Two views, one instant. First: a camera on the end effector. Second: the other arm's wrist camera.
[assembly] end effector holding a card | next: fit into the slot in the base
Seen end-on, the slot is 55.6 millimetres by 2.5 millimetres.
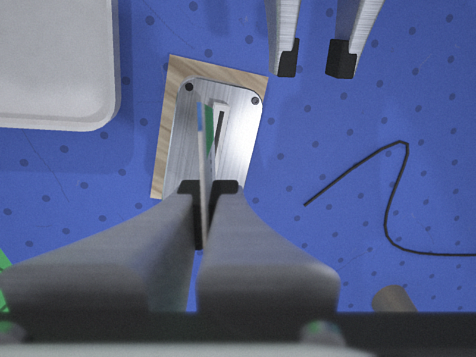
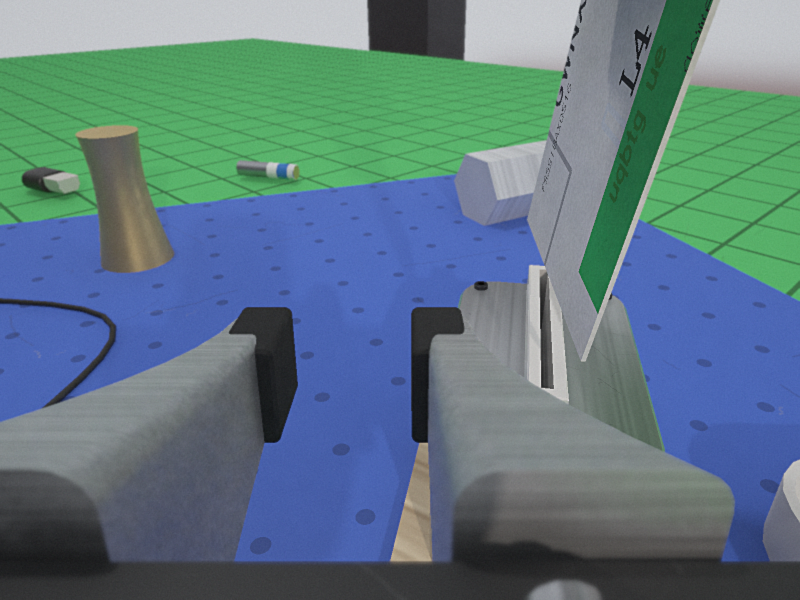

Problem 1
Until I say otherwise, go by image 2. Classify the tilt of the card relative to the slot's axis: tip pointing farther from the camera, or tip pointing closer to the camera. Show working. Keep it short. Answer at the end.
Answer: If it were straight, the card would be seen about 64° from end-on
It's seen about 58° from end-on
Its rear end leans 64 - 58 = 6° closer to the camera, so its tip points farther from the camera
=> farther
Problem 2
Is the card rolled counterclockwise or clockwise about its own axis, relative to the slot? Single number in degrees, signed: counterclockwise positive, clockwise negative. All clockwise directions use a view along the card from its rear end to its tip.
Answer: 13
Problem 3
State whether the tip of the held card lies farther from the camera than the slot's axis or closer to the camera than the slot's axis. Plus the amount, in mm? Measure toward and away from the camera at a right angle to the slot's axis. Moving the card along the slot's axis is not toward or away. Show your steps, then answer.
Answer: Image 2: tip at (551, 279), slot at (545, 319)
Image 1: tip at (214, 165), slot at (211, 163)
Let g be the gap along the axis, d the offset away from image 2's camera, and s the offset to the right in image 2
s ≈ 0.3 mm
In image 2 it looks 8.9 mm out along the axis: 0.87 g + 0.49 d = 8.9
In image 1 it looks 1.2 mm out along the axis: 0.31 g + 0.84 d - 0.44 s = 1.2
Solving: g = 11.8 mm, d = -2.8 mm
=> closer, 2.8 mm
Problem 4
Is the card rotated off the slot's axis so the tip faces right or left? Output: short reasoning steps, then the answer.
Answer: Tip at (551, 279)
50 mm back along its center line: (620, 44)
If it were straight, that would be at (580, 36)
The difference has a component of 40.2 px right
At about 5.82 px/mm, that's 40.2 / 5.82 = 6.9 mm
Its rear end leans asin(6.9 / 50) = 8° that way, so its tip points left
=> left
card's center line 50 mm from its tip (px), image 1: (210, 190)
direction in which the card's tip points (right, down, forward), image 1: [-0.05, -0.20, 0.98]
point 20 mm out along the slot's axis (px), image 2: (554, 240)
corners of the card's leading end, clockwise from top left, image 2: (527, 222), (531, 223), (583, 357), (578, 357)
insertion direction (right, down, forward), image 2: [0.01, 0.88, 0.48]
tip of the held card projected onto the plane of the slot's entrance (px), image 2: (546, 324)
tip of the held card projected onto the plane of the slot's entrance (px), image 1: (212, 158)
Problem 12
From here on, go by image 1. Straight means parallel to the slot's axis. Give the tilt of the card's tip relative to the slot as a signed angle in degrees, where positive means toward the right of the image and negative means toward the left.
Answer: +4°
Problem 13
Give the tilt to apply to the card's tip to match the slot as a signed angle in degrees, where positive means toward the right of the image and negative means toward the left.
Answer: -4°
